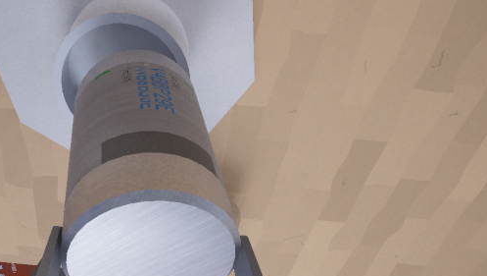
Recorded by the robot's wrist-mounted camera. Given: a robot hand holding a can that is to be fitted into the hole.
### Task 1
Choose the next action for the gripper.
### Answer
Swing the can's back end 8 degrees left, pivoting on its leading end. Shift the can 8 mm left and 3 mm to the near side. Then guide it straight in.
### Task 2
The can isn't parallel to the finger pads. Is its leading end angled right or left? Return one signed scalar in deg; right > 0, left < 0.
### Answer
-4
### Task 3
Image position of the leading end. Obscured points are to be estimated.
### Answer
(135, 108)
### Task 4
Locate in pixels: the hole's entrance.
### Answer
(120, 88)
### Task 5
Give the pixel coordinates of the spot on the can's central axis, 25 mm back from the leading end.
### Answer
(138, 141)
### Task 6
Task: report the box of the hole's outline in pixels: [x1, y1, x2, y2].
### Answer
[61, 23, 181, 141]
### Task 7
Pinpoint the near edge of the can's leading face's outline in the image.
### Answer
(147, 53)
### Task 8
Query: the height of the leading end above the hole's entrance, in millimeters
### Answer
11
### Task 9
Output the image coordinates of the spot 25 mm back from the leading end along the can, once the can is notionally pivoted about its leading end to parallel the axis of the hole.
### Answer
(130, 138)
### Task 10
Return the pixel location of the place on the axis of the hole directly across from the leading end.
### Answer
(118, 99)
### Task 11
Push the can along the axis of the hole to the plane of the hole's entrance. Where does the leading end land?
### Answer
(137, 97)
